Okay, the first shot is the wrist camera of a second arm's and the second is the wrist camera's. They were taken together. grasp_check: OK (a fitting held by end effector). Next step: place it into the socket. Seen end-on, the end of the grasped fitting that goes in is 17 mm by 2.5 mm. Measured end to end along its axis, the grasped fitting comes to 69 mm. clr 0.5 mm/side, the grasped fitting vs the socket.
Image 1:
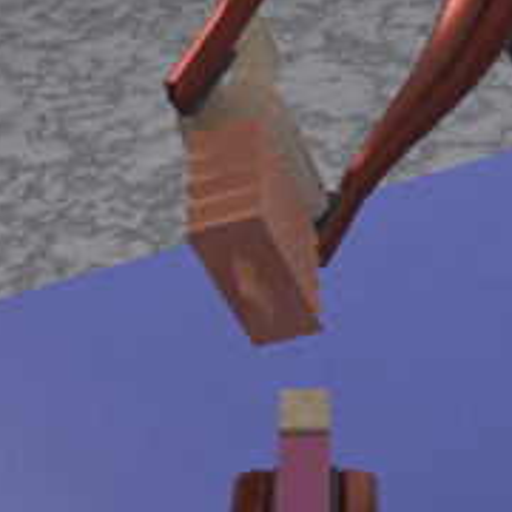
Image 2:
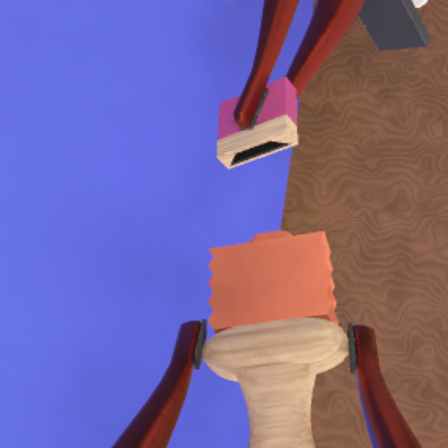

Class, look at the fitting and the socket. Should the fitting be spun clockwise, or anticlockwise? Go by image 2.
anticlockwise
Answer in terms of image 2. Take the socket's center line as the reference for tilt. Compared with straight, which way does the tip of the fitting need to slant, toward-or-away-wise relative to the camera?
Away from the camera
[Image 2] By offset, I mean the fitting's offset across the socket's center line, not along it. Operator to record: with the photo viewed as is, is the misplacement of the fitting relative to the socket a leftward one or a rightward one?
Rightward
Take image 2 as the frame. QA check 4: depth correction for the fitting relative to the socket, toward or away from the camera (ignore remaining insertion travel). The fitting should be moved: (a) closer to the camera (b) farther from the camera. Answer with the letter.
a
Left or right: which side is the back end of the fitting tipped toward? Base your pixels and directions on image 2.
Right
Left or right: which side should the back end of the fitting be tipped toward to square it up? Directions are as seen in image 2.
Left
